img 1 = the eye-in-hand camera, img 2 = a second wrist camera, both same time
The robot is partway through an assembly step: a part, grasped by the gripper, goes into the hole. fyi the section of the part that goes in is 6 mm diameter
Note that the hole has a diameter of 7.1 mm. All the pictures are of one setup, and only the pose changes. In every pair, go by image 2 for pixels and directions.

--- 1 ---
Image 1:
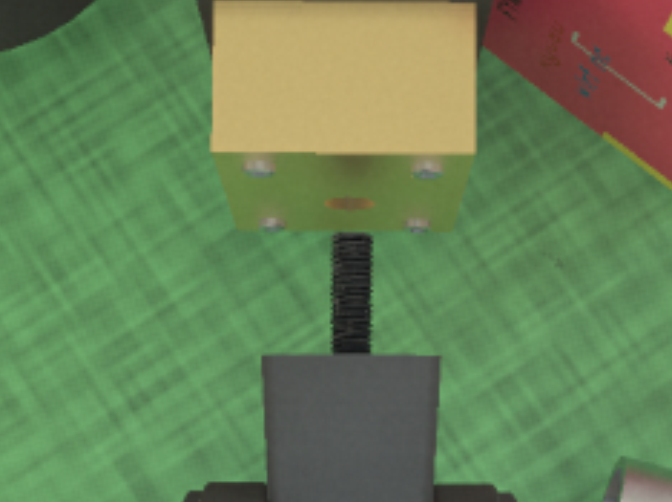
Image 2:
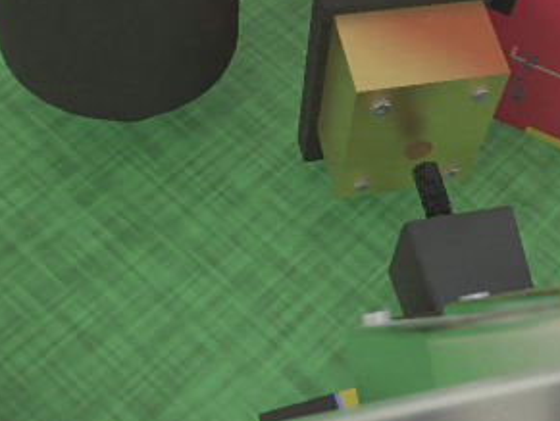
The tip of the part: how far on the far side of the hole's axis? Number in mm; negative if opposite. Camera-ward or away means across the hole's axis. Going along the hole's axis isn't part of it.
0

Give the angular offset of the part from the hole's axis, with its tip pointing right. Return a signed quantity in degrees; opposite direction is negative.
0.2
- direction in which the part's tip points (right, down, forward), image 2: [-0.25, -0.88, 0.40]

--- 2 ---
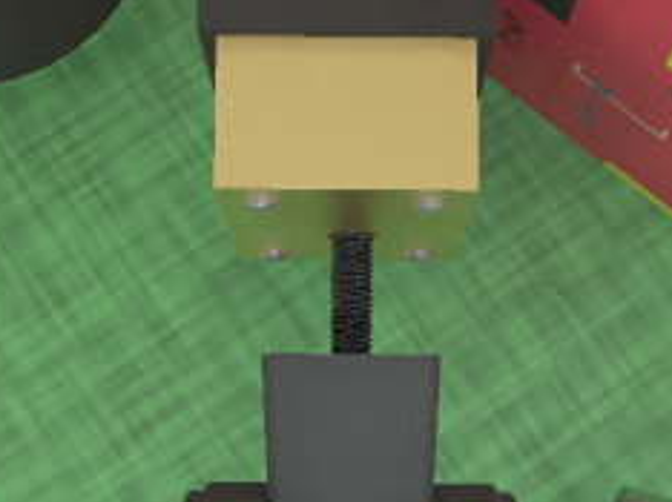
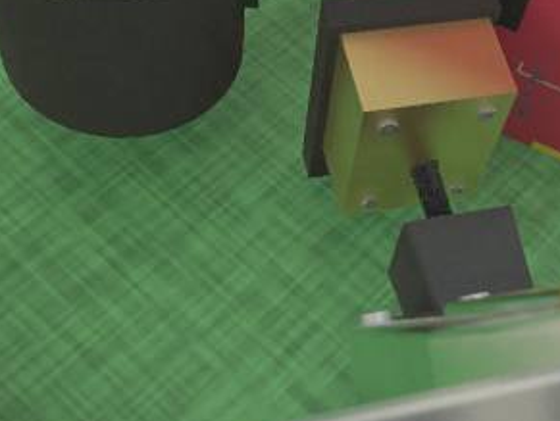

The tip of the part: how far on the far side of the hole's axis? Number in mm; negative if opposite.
0

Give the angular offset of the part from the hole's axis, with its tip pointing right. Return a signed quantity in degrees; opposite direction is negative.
0.0
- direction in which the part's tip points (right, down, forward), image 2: [-0.26, -0.87, 0.41]

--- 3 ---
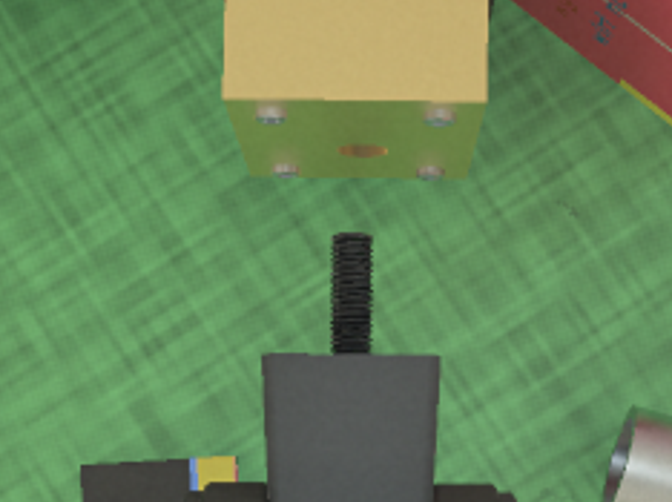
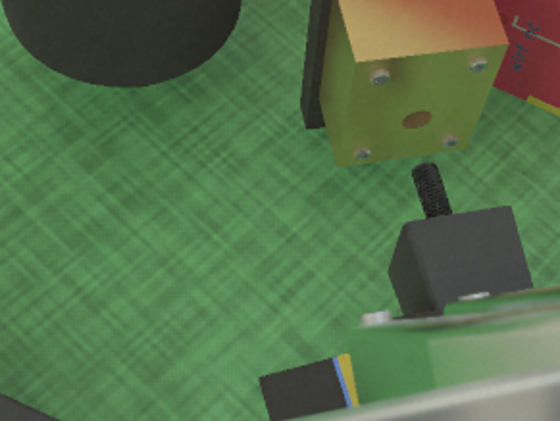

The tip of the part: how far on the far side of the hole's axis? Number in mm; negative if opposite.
1

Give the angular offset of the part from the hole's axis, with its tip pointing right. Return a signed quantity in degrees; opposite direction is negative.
-1.2
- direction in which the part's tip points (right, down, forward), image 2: [-0.26, -0.87, 0.41]
